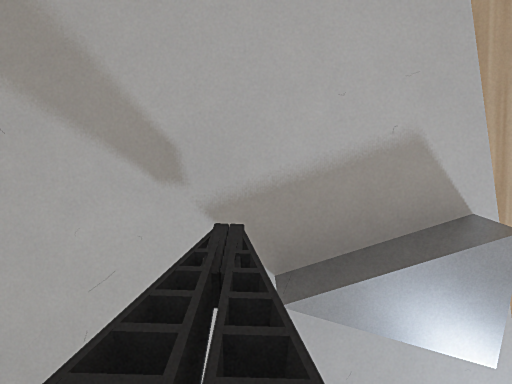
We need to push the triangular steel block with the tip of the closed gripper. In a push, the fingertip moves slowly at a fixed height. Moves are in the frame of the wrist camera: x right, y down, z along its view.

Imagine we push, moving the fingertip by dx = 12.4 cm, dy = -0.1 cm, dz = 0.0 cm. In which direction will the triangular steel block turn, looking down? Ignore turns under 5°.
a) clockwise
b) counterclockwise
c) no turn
a
